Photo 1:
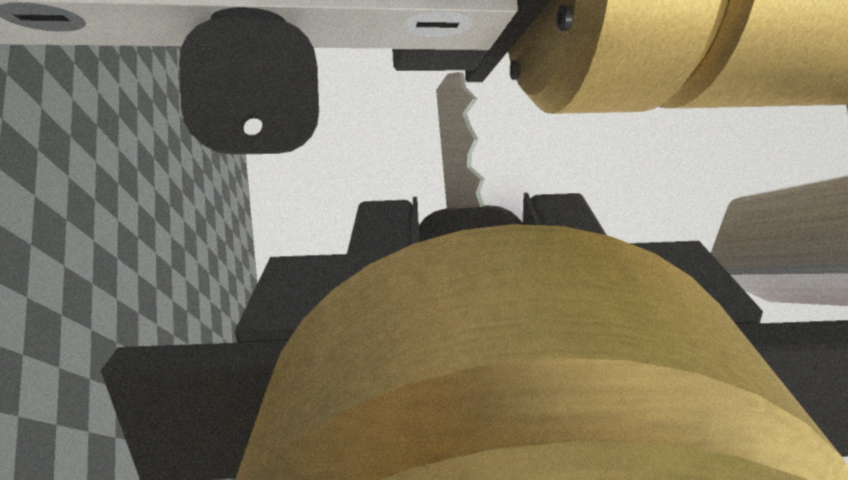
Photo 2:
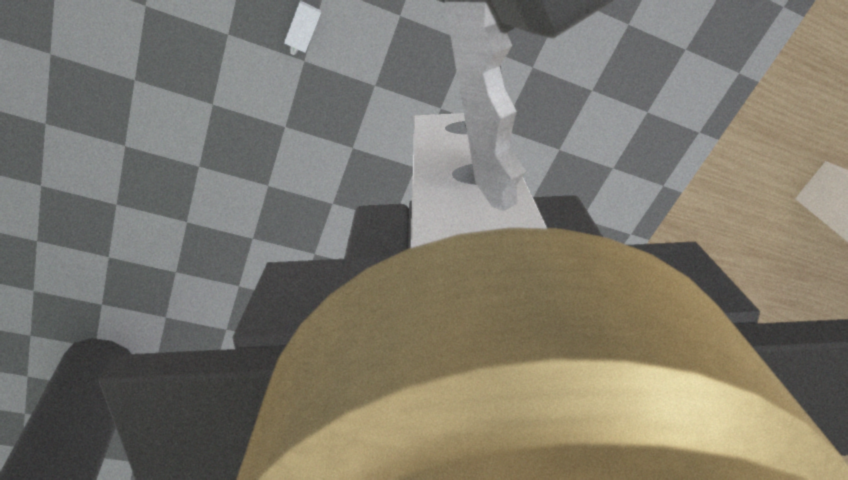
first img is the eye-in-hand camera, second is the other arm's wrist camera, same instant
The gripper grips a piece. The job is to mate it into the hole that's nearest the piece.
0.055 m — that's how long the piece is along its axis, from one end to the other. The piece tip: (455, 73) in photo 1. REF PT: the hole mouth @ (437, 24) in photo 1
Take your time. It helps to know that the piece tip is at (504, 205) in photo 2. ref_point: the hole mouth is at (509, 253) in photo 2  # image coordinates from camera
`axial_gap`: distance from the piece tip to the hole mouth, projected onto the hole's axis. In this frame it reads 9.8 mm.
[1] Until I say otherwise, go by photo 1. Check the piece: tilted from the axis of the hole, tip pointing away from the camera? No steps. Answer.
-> No

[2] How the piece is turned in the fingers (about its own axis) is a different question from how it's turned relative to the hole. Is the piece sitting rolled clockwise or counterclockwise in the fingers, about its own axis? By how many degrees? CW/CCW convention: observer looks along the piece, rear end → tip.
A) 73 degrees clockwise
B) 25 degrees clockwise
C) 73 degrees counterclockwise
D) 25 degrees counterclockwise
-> D

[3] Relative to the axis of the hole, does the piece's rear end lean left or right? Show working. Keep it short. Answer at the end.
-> Tip at (455, 73)
30 mm back along its center line: (467, 212)
If it were straight, that would be at (460, 213)
The difference has a component of 6.8 px right
At about 4.61 px/mm, that's 6.8 / 4.61 = 1.5 mm
Its rear end leans asin(1.5 / 30) = 3° that way, so its tip points left
Answer: Right

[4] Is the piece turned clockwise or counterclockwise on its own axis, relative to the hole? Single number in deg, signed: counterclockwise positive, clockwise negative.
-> 34

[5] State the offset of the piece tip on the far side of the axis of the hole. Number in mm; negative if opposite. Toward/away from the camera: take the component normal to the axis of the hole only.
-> 2.1

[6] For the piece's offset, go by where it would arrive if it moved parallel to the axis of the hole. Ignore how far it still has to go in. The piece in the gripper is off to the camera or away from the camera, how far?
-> Away from the camera, 2.1 mm.

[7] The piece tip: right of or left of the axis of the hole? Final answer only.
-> Right

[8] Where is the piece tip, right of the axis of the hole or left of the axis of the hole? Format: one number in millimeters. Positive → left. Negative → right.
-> -3.4
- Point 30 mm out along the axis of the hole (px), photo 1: (442, 167)
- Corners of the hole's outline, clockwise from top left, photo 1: (417, 21), (459, 22), (457, 27), (415, 27)
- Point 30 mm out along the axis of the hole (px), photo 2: (512, 57)
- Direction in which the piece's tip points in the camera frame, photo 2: [0.19, 0.85, 0.50]
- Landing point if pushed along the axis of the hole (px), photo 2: (504, 264)
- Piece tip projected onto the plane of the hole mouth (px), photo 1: (453, 27)
